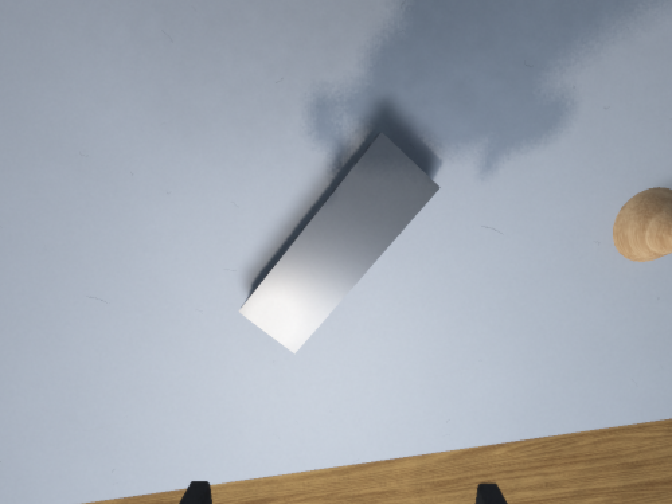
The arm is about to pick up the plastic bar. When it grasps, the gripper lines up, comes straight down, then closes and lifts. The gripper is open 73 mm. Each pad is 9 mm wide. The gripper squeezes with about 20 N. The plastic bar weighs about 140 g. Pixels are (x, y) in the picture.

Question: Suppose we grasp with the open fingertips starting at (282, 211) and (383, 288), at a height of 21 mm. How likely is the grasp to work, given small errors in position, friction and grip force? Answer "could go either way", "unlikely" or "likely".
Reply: likely
